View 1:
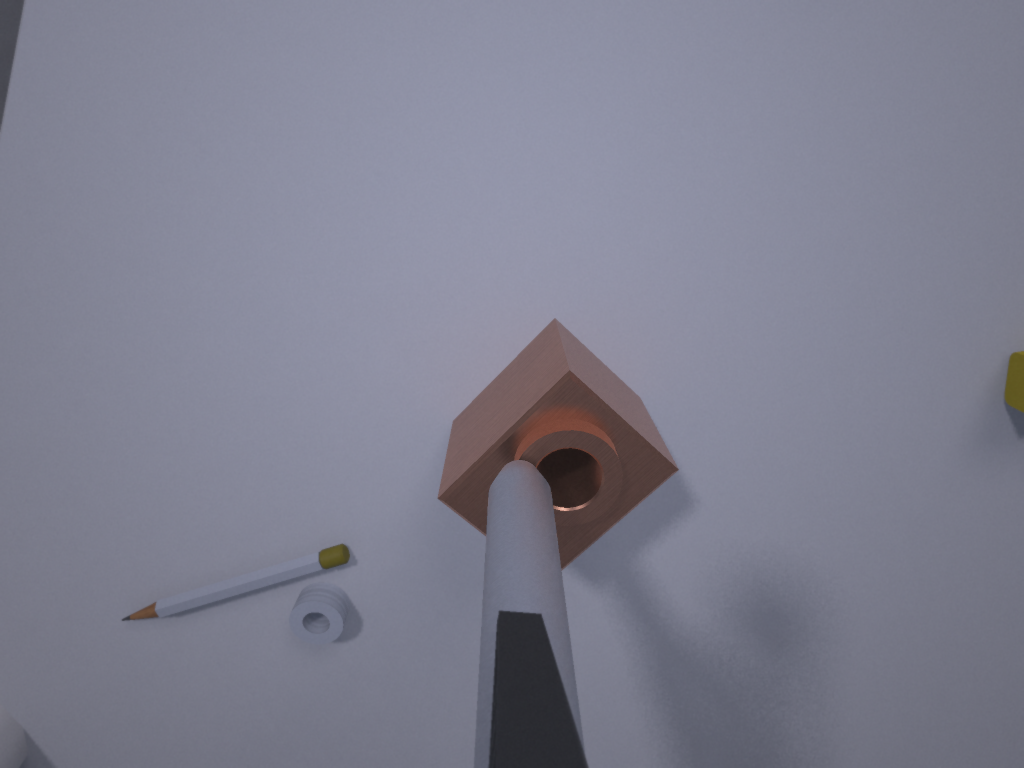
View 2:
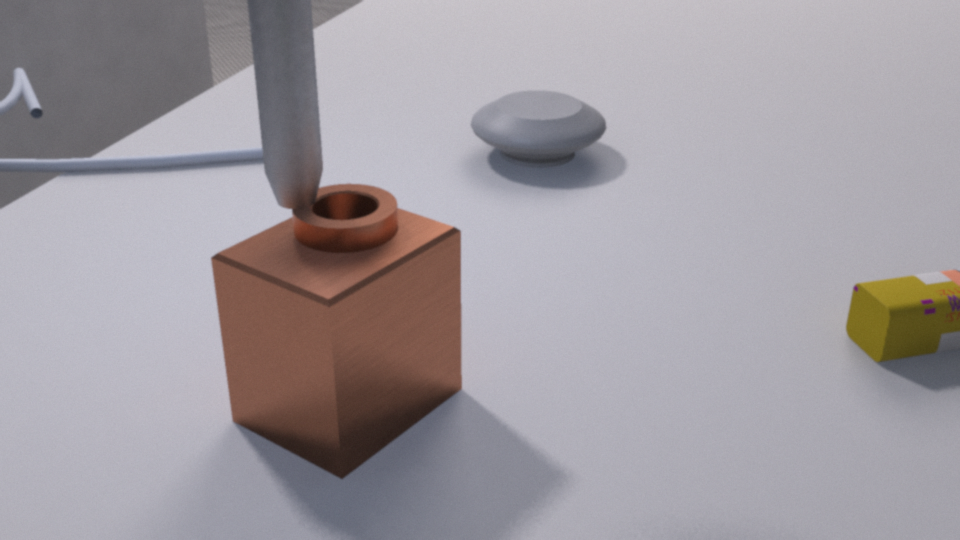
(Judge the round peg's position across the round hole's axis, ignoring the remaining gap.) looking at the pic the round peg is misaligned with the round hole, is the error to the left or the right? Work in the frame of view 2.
to the left

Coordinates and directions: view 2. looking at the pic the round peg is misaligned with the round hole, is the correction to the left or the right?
to the right

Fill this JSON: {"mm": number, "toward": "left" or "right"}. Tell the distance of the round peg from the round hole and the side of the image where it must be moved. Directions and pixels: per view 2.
{"mm": 16, "toward": "right"}
